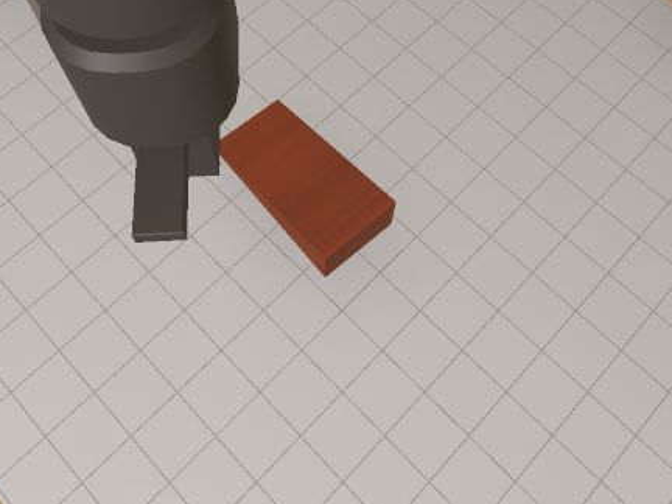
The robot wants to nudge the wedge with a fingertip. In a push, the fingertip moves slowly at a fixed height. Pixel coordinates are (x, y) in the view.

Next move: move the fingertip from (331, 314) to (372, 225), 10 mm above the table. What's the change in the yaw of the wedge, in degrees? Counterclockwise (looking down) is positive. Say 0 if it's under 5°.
26
